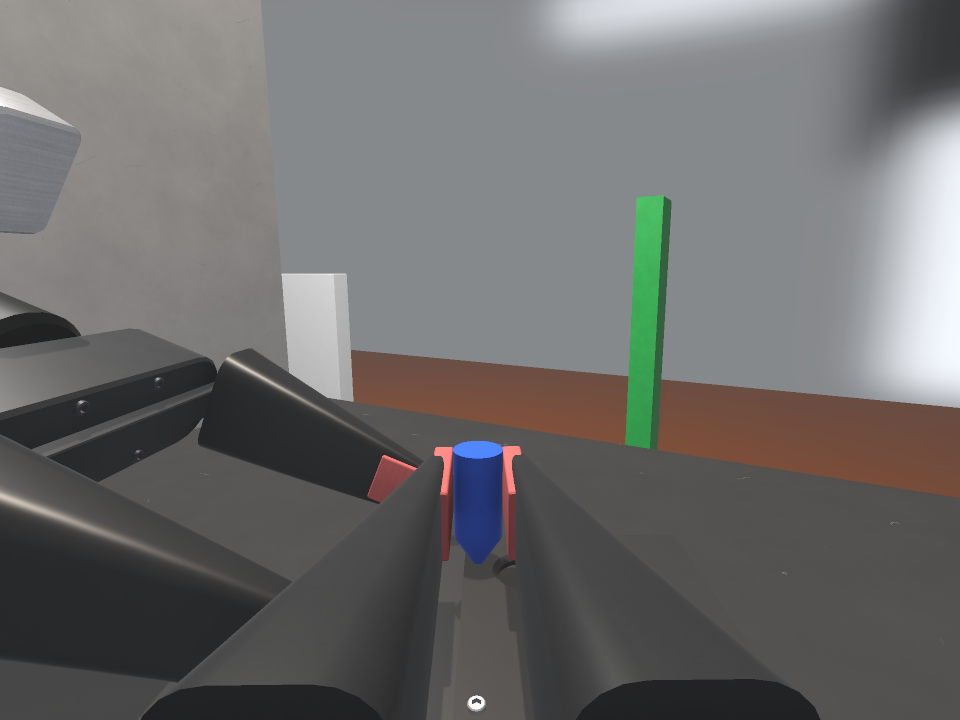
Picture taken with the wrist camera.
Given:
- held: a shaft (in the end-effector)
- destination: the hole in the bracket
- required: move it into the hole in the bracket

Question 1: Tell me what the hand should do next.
Move the shaft 15.7 mm right and 2.6 mm toward the camera. Then guide it straight in.
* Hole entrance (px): (523, 569)
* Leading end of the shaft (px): (478, 560)
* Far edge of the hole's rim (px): (522, 555)
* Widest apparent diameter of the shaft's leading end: 12 px
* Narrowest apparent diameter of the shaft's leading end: 7 px
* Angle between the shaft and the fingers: 90°
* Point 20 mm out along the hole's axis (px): (524, 515)
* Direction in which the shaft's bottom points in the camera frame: [0.00, 0.98, 0.18]
